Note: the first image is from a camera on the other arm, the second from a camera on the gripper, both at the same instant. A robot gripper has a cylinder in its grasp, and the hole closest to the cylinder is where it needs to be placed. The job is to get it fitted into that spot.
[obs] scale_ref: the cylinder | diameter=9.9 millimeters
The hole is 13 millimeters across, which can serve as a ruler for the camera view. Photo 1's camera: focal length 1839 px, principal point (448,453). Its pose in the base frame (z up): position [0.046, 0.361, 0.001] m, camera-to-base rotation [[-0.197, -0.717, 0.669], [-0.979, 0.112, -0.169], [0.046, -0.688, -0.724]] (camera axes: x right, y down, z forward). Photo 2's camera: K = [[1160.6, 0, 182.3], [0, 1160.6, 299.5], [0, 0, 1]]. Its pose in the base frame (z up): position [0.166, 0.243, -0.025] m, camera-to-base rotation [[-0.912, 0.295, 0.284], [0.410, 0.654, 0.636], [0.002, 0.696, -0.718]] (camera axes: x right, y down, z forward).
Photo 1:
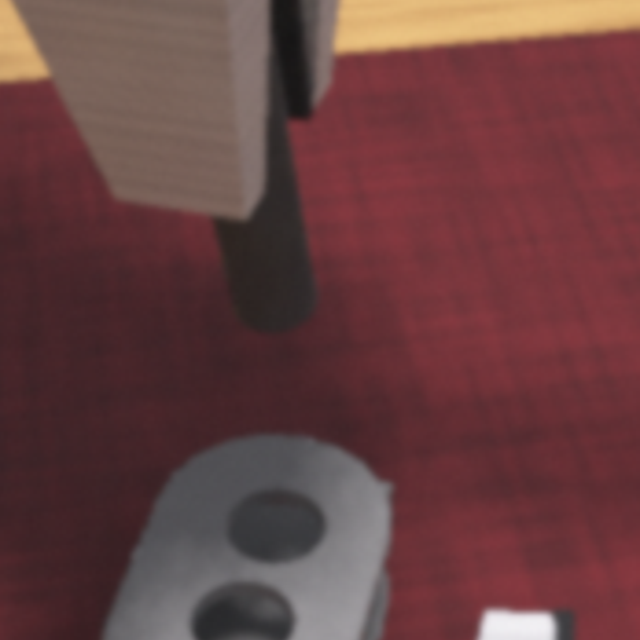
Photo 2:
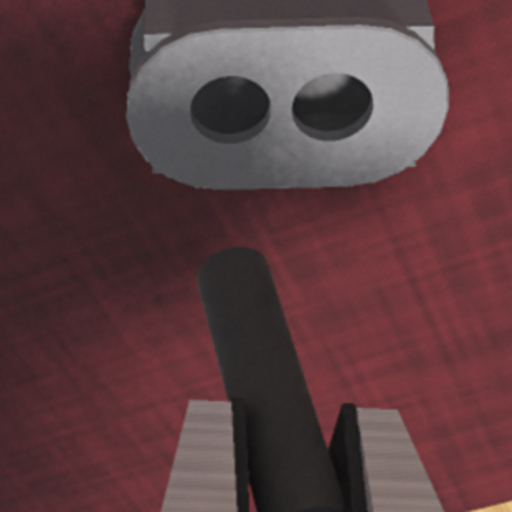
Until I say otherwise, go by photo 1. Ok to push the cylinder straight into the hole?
No. Swing the cylinder's back end 6.3° to the right and 8.6° further from the camera, pivoting on its tip. Then slide it straight in.
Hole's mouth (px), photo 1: (276,525)
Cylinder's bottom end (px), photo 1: (275,299)
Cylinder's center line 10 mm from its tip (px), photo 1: (263,242)
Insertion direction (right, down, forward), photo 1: [-0.05, 0.69, 0.72]
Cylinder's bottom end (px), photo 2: (232,273)
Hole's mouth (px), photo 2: (230,110)
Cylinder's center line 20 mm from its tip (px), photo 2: (266,388)
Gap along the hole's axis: 38.5 mm
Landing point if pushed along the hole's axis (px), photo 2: (224,108)
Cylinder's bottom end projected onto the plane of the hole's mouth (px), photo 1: (281,521)
